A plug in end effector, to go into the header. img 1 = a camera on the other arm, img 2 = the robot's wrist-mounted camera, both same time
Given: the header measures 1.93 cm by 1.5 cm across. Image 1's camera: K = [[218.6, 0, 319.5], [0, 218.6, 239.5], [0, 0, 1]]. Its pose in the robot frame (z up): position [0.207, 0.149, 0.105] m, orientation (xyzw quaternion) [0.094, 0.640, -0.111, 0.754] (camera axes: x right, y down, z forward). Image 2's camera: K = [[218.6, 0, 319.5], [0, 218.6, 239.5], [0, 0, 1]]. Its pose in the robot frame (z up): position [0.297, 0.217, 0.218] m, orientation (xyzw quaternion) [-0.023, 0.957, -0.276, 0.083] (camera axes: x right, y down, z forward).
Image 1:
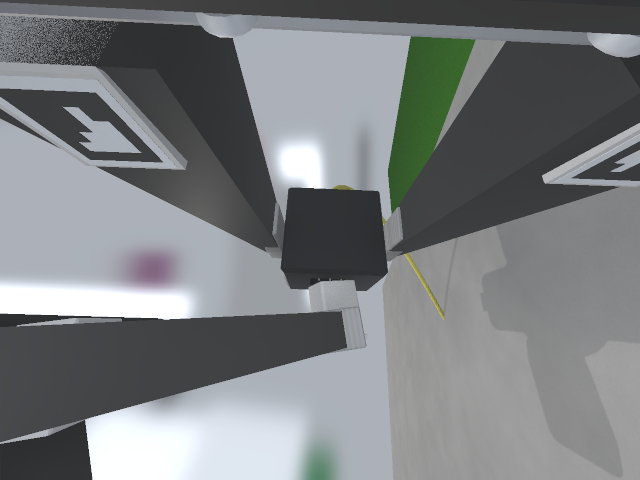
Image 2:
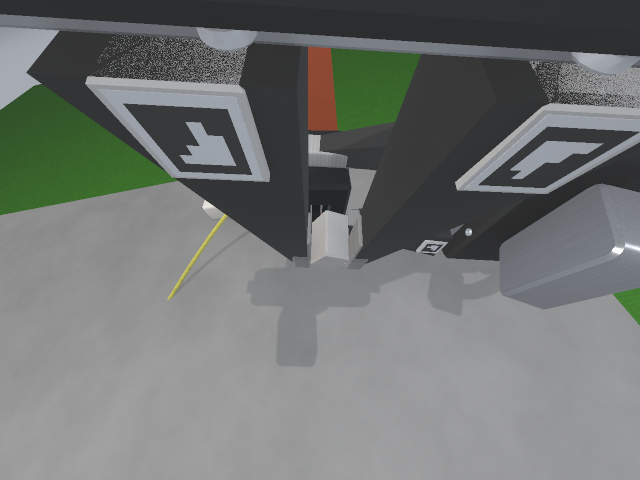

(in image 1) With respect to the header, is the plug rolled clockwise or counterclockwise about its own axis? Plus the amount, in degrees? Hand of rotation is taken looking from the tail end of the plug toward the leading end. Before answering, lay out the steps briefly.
Across its leading end, its midline runs from (313, 284) to (347, 282)
Matched to the header, that would run from (311, 286) to (350, 281)
So it's rolled about 24° clockwise
Final answer: 24 degrees clockwise
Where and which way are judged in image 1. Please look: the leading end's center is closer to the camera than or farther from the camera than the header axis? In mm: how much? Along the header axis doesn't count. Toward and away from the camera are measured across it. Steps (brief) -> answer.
Image 1: leading end at (331, 283), header at (328, 282)
Image 2: leading end at (329, 219), header at (316, 215)
Let g be the gap along the axis, d the offset away from image 1's camera, and s the offset to the right in image 1
s ≈ 1.3 mm
In image 1 it looks 0.6 mm out along the axis: 0.97 g + 0.22 d = 0.6
In image 2 it looks 7.4 mm across the axis (right is positive): -1.0 d + 0.03 s = 7.4
Solving: g = 2.3 mm, d = -7.4 mm
Final answer: 7.4 mm closer
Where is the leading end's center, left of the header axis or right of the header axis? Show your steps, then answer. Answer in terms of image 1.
Leading end at (331, 283), header at (328, 282)
Gap along the axis ≈ 2.4 mm
Pushed straight in, it lands at (331, 278)
Its miss has a component of 2.5 px right
Scale that way ≈ 1.99 px/mm
Offset = 2.5 / 1.99 = 1.3 mm
Final answer: Right
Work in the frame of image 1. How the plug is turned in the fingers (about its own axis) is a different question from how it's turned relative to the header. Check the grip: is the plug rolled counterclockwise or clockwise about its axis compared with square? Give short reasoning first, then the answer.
Across its leading end, its midline runs from (313, 284) to (347, 282)
Square in the fingers, that would run from (311, 286) to (350, 281)
So it's rolled about 24° clockwise
Final answer: Clockwise
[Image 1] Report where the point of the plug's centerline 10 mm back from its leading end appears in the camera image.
(334, 304)
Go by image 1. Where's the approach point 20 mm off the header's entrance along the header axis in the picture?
(328, 323)
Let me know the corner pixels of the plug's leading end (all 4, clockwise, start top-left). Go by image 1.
(307, 287), (320, 281), (355, 279), (339, 285)
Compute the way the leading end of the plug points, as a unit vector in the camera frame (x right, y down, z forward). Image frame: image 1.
[-0.13, -0.93, 0.35]
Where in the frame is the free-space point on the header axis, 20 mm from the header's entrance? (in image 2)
(317, 245)
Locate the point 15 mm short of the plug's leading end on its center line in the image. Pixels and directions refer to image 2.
(329, 243)
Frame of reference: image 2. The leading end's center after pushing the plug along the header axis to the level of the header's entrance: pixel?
(329, 216)
